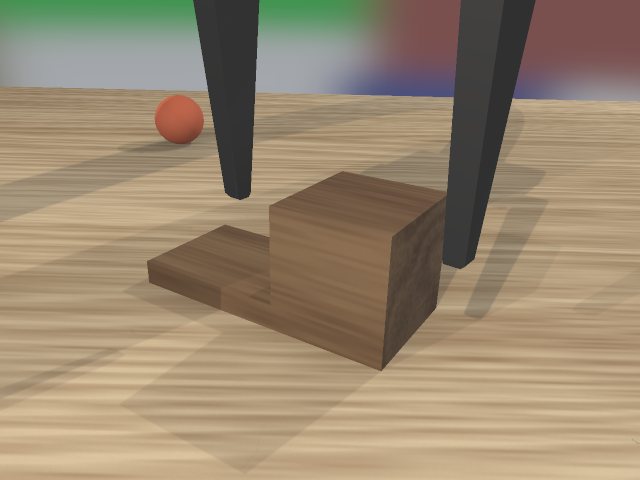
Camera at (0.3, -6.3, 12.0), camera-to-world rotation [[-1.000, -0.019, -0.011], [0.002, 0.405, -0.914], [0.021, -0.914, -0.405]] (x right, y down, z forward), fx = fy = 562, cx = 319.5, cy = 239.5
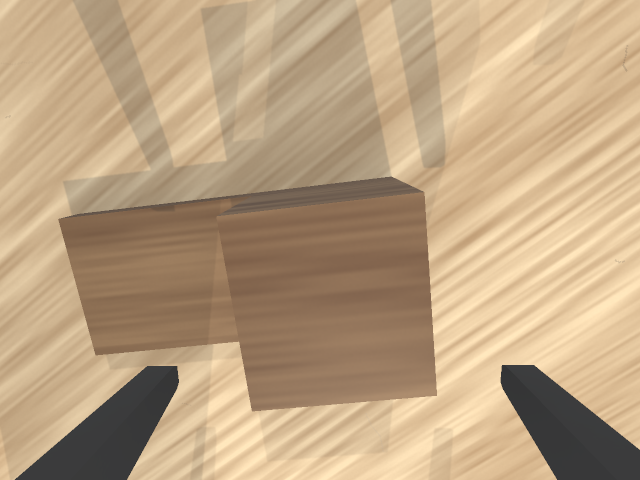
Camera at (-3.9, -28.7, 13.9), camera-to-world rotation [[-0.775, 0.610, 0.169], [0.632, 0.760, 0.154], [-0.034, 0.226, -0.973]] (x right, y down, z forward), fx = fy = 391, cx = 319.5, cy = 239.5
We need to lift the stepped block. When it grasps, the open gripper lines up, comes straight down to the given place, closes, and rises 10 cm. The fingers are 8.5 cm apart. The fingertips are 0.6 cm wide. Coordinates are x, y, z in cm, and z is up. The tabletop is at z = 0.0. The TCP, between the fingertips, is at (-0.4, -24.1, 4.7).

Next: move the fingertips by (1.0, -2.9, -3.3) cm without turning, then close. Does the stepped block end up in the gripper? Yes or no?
No

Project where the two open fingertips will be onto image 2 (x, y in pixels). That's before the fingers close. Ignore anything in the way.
(137, 275) and (386, 272)

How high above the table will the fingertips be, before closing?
1.4 cm

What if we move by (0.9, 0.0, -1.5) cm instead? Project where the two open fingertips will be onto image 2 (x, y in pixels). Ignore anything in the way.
(176, 362) and (454, 361)

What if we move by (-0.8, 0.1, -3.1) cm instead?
(231, 313) and (484, 311)
